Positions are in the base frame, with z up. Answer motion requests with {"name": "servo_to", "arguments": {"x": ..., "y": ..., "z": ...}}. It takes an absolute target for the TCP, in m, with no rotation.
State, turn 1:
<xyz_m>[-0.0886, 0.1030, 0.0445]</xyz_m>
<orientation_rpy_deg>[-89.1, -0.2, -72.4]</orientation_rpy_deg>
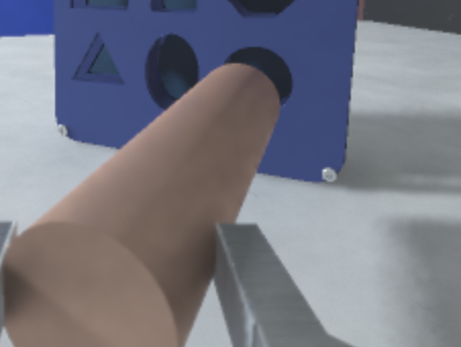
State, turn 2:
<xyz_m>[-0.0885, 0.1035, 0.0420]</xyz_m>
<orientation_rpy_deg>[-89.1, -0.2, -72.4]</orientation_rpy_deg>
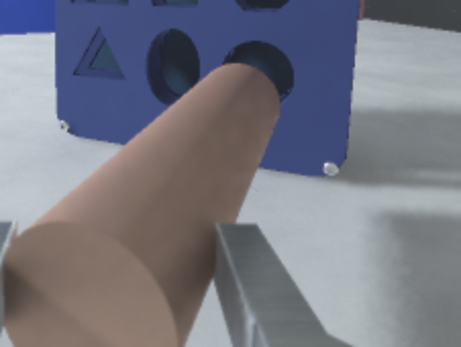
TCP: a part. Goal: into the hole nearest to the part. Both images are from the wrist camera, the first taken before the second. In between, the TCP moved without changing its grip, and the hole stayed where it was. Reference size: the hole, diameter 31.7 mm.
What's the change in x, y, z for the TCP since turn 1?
[0.0001, 0.0005, -0.0025]
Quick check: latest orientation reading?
[-89.1, -0.2, -72.4]
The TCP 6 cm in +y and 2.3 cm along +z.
{"name": "servo_to", "arguments": {"x": -0.0885, "y": 0.1635, "z": 0.0650}}
